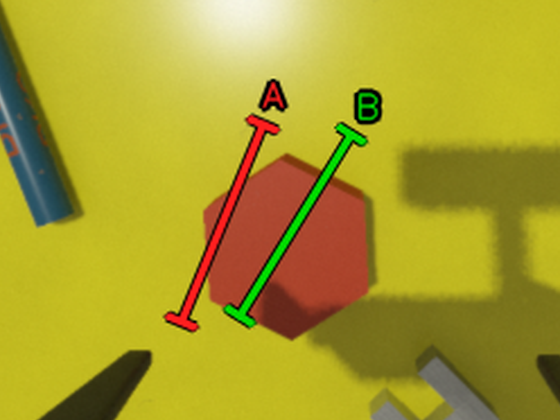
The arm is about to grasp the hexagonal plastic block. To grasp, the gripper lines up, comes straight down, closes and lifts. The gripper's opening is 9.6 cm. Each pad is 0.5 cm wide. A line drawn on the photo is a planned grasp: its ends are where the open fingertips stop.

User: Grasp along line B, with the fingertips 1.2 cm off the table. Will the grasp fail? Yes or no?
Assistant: No
